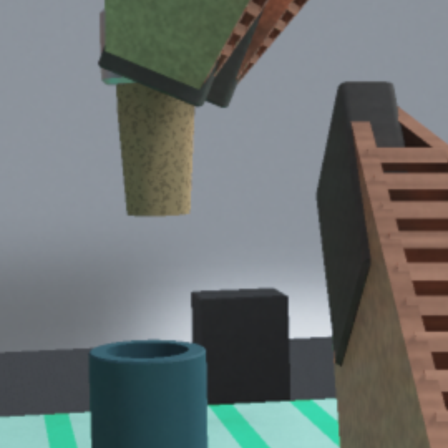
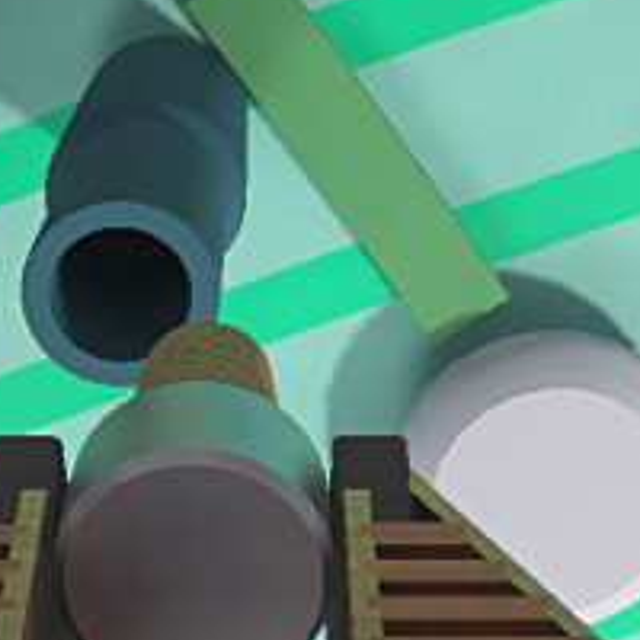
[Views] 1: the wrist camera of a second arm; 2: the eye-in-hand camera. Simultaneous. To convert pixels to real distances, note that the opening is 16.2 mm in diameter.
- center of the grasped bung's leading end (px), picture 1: (158, 213)
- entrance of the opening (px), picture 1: (147, 350)
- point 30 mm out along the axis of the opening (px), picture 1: (142, 194)
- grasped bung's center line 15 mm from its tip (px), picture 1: (156, 138)
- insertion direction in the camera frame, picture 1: [0.03, 1.00, 0.07]
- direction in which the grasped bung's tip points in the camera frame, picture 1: [0.03, 1.00, 0.07]
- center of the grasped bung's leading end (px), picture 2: (207, 382)
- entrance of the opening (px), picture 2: (120, 295)
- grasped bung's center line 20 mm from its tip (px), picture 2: (201, 467)
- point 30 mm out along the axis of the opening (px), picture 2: (95, 395)
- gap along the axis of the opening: 25.5 mm
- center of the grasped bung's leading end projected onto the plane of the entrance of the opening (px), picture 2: (214, 298)
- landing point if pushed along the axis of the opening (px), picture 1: (161, 340)

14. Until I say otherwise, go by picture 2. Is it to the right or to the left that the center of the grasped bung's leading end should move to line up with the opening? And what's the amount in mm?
10.5 mm left

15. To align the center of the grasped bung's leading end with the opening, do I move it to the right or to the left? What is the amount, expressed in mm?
10.5 mm left

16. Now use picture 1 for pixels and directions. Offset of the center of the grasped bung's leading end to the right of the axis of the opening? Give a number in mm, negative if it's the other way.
3.0

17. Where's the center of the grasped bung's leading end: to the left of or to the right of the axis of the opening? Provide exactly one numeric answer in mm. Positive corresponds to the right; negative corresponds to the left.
3.0
